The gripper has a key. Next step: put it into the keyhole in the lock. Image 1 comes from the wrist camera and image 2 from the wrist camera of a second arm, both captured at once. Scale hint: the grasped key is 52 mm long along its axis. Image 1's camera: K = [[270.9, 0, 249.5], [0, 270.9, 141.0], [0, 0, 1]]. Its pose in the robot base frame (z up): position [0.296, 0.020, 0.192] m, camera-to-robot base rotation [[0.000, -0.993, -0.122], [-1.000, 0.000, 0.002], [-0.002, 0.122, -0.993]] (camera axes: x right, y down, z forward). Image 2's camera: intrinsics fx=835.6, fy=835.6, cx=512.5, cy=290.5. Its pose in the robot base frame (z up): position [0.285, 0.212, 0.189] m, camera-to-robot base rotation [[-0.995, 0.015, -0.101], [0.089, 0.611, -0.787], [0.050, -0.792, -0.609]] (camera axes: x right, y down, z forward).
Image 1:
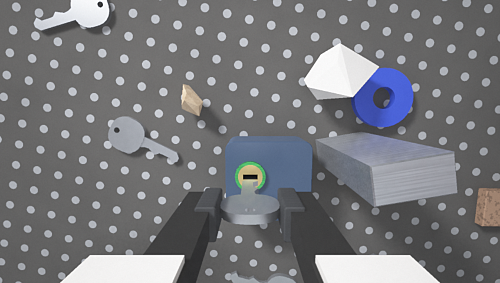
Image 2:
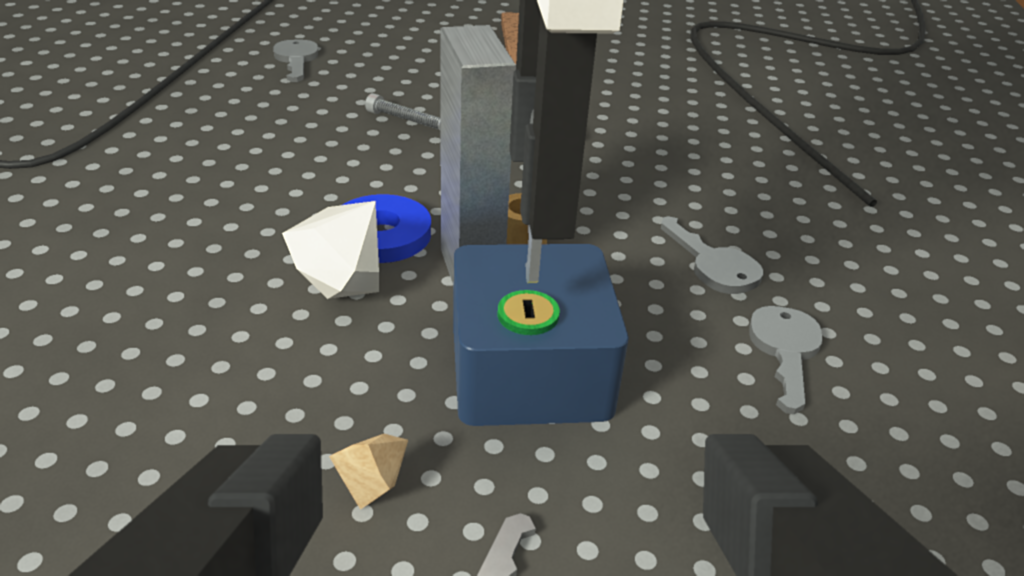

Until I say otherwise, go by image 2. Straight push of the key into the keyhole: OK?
Yes. It's lined up and straight, so guide it straight in.
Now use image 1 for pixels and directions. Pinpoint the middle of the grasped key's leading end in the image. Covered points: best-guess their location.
[250, 181]
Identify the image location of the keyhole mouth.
[250, 177]
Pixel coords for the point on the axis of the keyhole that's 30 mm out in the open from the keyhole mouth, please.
[250, 192]
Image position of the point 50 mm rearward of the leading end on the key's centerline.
[249, 217]
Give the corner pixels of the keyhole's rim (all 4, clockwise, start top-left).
[242, 174], [257, 174], [257, 179], [242, 179]
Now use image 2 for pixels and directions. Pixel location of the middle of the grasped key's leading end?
[531, 280]
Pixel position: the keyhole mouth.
[528, 308]
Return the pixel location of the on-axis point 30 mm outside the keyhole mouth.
[535, 224]
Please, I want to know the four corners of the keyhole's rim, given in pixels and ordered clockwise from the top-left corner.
[522, 299], [532, 299], [535, 318], [525, 318]
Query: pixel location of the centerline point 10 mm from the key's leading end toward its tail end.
[533, 252]
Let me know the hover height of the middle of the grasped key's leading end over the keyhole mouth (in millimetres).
10.5 mm
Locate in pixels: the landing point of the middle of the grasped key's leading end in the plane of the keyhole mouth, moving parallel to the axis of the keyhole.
[528, 308]
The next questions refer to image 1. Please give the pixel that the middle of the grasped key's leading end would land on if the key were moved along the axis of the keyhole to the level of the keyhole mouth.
[250, 177]
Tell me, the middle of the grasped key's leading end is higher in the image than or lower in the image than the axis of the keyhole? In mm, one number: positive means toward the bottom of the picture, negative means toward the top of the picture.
0.1
